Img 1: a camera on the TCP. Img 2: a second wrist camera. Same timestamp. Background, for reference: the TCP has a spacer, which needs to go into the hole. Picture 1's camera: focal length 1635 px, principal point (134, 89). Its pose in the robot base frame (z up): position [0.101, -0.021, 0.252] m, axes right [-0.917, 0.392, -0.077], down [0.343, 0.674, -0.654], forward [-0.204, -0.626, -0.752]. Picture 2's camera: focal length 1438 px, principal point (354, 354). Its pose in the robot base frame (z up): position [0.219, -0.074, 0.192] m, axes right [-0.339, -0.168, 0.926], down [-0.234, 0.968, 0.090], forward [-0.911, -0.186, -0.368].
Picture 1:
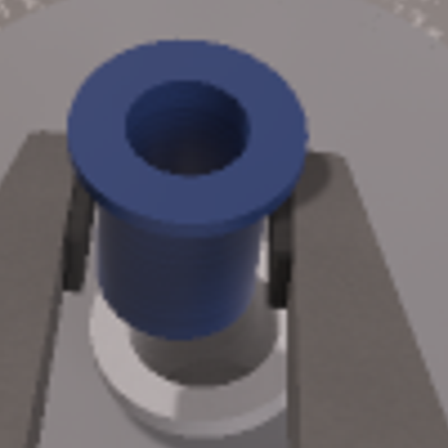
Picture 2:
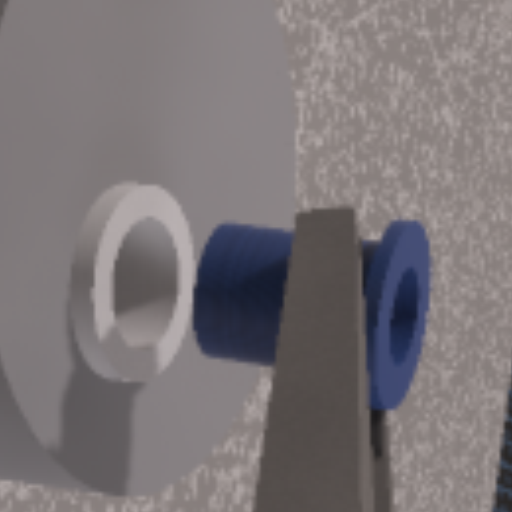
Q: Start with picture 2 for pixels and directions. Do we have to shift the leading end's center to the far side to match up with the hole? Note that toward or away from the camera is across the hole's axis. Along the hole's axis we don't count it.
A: yes
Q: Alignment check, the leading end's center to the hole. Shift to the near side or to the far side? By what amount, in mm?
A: far side, 3 mm
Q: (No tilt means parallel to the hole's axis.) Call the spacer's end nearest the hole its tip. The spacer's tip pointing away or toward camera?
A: toward
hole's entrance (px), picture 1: (203, 320)
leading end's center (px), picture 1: (176, 272)
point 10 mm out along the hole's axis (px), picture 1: (199, 267)
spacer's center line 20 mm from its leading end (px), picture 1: (186, 148)
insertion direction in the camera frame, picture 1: [0.08, 0.65, 0.75]
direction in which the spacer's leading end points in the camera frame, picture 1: [-0.02, 0.66, 0.75]
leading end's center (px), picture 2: (220, 290)
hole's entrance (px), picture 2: (147, 284)
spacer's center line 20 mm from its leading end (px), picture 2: (379, 312)
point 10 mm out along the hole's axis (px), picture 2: (218, 290)
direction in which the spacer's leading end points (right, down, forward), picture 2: [-0.95, -0.14, 0.28]
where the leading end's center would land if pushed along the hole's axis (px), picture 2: (135, 283)
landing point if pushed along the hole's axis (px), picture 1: (183, 334)
